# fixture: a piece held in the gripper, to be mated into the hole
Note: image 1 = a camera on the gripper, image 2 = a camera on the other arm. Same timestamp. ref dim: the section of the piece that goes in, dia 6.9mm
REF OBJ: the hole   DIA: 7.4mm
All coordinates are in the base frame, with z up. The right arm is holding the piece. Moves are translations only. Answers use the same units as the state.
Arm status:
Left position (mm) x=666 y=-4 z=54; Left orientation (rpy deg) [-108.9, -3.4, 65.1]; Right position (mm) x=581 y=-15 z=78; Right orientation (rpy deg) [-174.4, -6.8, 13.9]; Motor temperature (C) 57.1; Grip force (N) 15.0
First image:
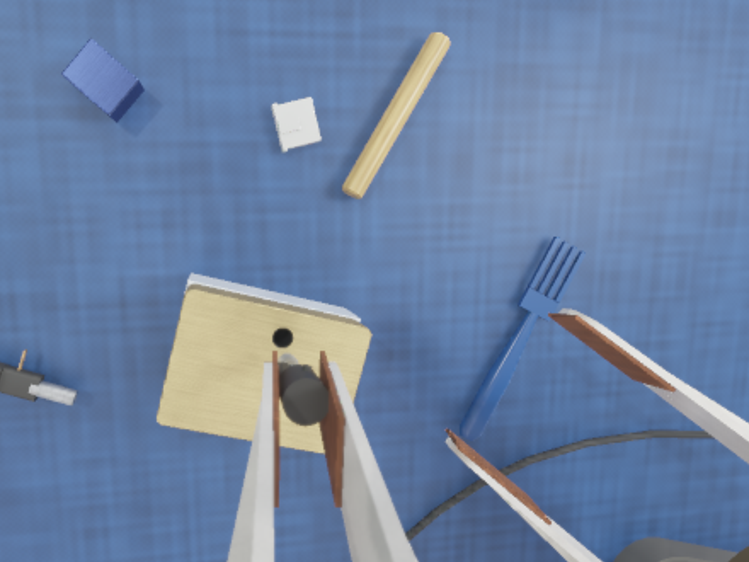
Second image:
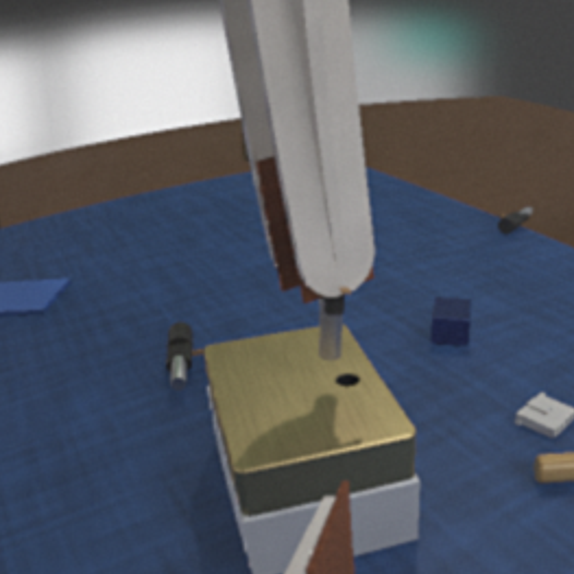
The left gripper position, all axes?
x=666 y=-4 z=54
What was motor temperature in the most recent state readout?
57.1 C
